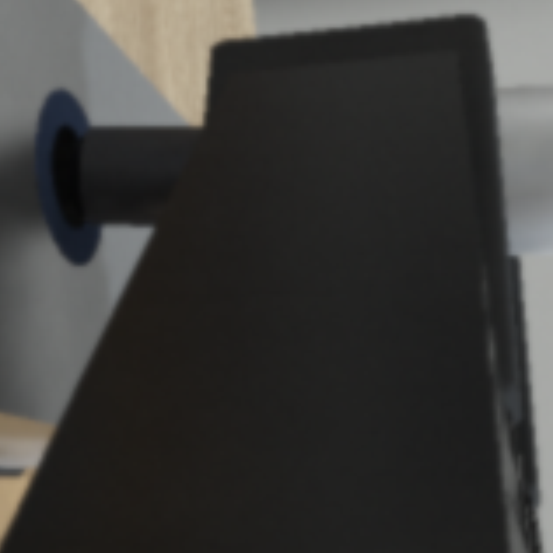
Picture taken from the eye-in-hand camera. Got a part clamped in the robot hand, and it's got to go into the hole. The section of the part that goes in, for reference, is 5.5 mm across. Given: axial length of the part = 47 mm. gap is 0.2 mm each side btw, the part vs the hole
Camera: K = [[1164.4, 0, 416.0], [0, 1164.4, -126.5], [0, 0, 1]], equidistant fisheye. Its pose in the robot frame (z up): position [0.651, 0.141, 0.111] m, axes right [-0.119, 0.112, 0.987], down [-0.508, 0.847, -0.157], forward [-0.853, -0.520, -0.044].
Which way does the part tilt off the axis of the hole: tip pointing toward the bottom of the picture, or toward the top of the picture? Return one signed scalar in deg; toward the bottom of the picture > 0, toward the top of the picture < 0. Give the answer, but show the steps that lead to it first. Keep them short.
Tip at (78, 175)
20 mm back along its center line: (446, 173)
If it were straight, that would be at (441, 130)
The difference has a component of 43.7 px toward the bottom of the picture
At about 18.83 px/mm, that's 43.7 / 18.83 = 2.3 mm
Its tail end leans asin(2.3 / 20) = 7° that way, so its tip points toward the top of the picture
So: -7

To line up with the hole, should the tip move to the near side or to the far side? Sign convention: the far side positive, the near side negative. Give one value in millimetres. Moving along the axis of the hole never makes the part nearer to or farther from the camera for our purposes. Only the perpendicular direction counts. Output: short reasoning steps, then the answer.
Tip at (78, 175), hole at (71, 177)
Gap along the axis ≈ 0.4 mm
Pushed straight in, it lands at (71, 176)
Its miss has a component of 0.2 px to the far side
Scale that way ≈ 6.58 px/mm
Offset = 0.2 / 6.58 = 0.0 mm
So: 0.0

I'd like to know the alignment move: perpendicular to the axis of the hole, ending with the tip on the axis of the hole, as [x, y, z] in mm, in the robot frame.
[0.0, 0.1, 0.0]

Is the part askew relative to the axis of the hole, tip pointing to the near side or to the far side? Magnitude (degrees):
6 degrees to the near side

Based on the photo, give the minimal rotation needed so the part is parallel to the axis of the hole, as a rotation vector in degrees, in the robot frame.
[5, 7, 0]

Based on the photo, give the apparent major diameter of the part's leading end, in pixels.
69

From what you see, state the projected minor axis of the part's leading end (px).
18

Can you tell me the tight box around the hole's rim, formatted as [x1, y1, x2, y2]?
[50, 124, 90, 229]

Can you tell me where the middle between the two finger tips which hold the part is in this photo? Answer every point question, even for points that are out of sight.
(379, 136)

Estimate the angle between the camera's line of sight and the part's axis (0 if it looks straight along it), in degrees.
75

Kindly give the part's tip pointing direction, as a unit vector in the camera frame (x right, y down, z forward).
[-1.00, 0.02, -0.03]

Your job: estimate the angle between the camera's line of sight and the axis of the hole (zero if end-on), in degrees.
69

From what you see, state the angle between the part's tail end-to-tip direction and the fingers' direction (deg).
90

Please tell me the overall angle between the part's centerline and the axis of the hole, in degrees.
9
